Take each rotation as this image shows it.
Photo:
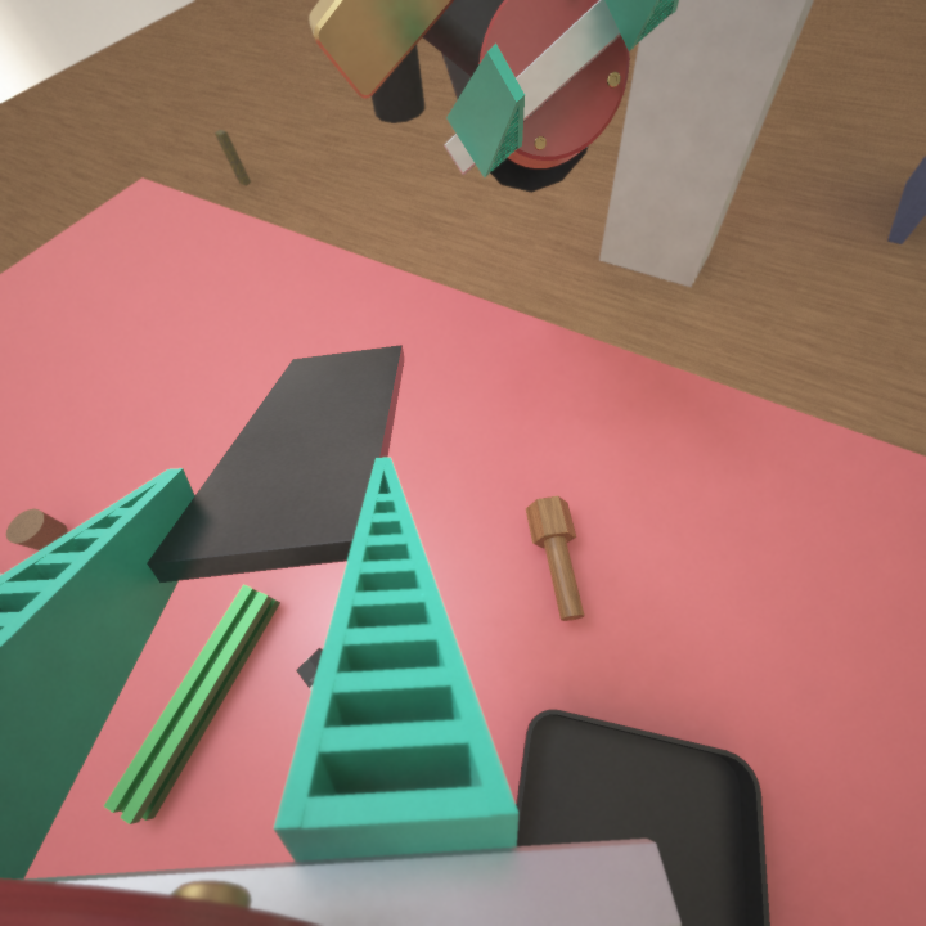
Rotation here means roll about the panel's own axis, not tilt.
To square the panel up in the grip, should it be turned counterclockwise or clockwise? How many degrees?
clockwise, 4.6°
